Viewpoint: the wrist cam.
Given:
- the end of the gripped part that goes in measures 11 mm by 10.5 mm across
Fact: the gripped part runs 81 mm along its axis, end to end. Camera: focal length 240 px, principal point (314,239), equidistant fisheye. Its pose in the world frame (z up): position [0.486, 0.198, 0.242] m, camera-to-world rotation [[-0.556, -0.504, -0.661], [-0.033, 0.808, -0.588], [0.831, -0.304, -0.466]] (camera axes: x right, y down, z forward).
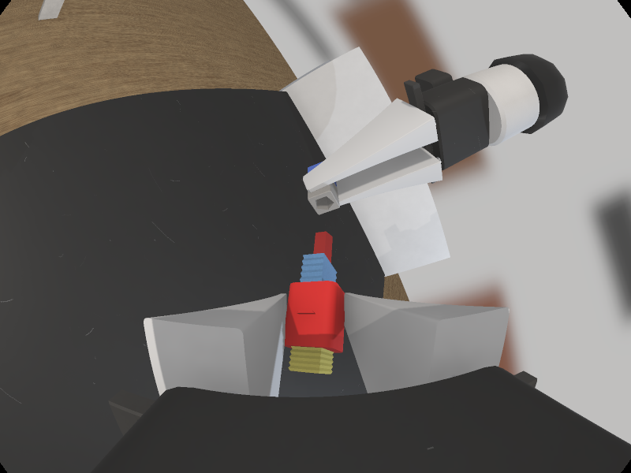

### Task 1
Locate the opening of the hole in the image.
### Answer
(324,203)
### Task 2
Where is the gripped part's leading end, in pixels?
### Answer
(323,235)
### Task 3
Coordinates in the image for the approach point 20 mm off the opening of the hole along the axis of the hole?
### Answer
(325,225)
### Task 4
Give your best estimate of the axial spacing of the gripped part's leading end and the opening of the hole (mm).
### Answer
25.4
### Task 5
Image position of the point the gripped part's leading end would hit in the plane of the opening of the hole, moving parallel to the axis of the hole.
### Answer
(321,207)
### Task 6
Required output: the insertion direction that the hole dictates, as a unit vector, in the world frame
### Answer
[0.00, -1.00, -0.07]
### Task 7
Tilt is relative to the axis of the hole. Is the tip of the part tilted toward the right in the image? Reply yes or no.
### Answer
yes
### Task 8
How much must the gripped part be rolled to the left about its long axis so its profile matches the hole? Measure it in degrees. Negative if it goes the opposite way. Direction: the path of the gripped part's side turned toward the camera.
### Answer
5.6
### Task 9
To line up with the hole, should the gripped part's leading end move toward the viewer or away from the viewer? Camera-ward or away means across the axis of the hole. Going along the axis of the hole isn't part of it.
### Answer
Toward
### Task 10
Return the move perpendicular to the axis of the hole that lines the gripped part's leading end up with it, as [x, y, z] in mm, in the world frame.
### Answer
[1.9, -0.3, 3.5]
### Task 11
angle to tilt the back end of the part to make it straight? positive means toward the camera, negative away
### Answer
+6.0°
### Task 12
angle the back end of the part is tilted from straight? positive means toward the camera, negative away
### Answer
-6.0°
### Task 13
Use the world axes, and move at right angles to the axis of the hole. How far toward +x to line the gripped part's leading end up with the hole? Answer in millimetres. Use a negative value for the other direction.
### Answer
1.9
